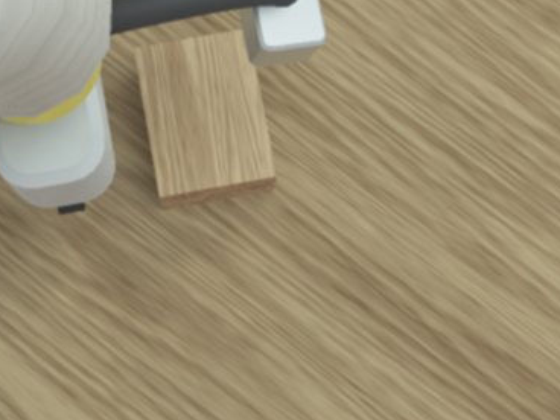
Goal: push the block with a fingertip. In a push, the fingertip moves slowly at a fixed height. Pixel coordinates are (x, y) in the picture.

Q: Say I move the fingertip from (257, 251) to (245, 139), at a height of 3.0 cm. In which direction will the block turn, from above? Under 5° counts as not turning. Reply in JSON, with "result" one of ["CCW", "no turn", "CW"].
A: {"result": "CCW"}
